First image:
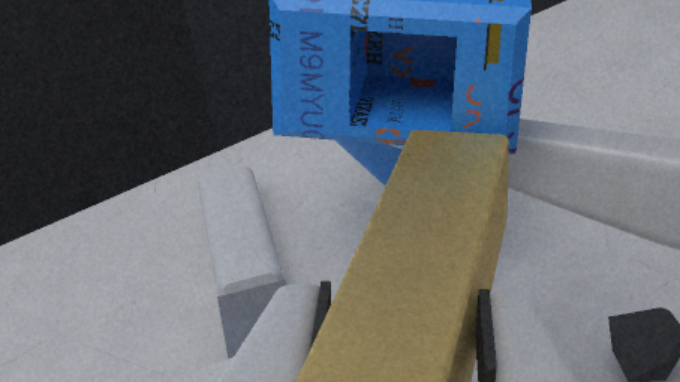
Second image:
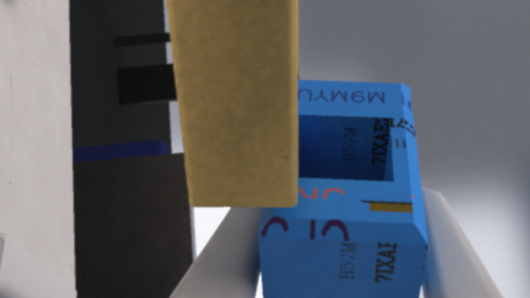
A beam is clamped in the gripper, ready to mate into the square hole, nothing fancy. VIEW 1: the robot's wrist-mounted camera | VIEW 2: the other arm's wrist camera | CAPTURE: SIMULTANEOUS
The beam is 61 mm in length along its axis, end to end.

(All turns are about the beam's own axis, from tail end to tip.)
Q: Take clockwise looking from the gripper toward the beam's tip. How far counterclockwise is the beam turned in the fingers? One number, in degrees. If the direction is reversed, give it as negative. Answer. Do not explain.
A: +4

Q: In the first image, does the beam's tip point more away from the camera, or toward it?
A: away
